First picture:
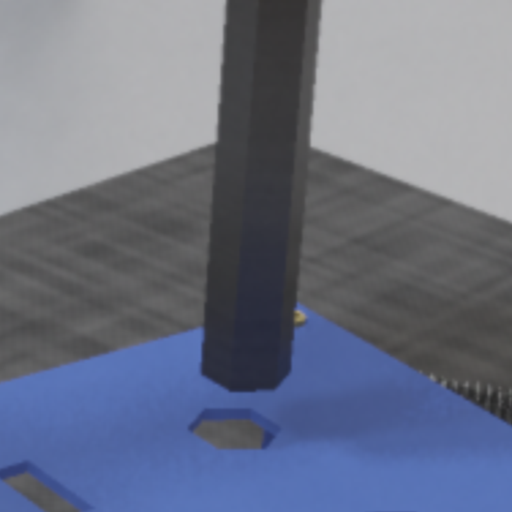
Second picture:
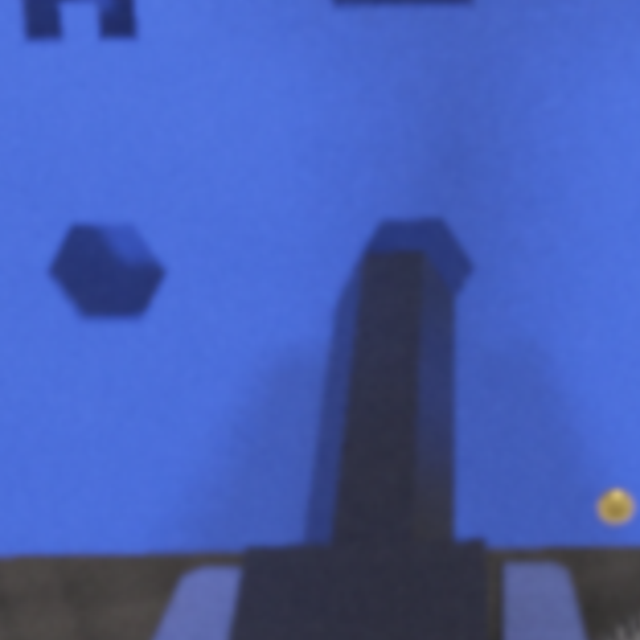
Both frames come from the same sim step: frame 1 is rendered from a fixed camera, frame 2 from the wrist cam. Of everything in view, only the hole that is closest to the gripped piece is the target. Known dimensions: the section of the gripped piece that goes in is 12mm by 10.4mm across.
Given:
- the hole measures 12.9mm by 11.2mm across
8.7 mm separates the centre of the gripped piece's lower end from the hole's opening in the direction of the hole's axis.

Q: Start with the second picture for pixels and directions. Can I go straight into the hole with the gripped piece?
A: No. Shift the gripped piece 1 mm to the right. Then push it straight in.
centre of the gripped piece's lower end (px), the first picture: [245, 375]
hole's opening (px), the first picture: [234, 428]
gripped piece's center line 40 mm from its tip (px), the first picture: [267, 84]
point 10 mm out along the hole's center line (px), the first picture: [241, 361]
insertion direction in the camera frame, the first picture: [-0.14, 0.91, 0.39]
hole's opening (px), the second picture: [413, 268]
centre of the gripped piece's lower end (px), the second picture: [396, 298]
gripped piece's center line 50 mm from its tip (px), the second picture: [378, 549]
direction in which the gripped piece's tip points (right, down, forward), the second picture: [-0.04, -0.39, 0.92]
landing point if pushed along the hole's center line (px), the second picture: [401, 265]
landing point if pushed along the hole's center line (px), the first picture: [239, 433]
